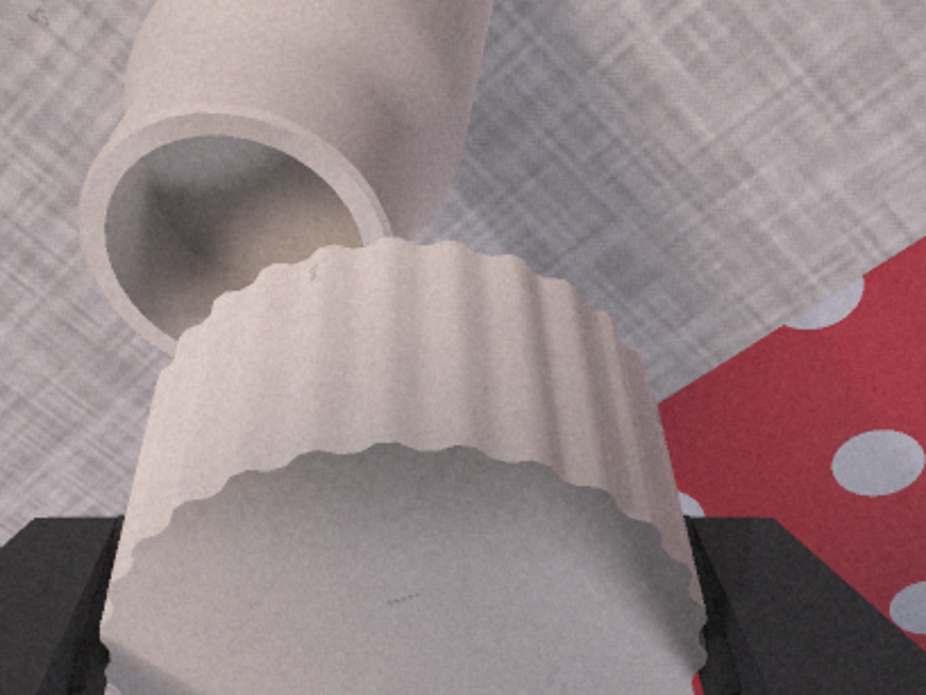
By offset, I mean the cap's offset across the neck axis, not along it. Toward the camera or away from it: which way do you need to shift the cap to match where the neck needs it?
Away
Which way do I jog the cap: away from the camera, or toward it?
away
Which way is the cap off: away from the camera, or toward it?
toward
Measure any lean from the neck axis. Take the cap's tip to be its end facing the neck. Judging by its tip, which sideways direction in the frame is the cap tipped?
Left
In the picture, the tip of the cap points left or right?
left
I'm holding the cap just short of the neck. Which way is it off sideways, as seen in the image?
Right.
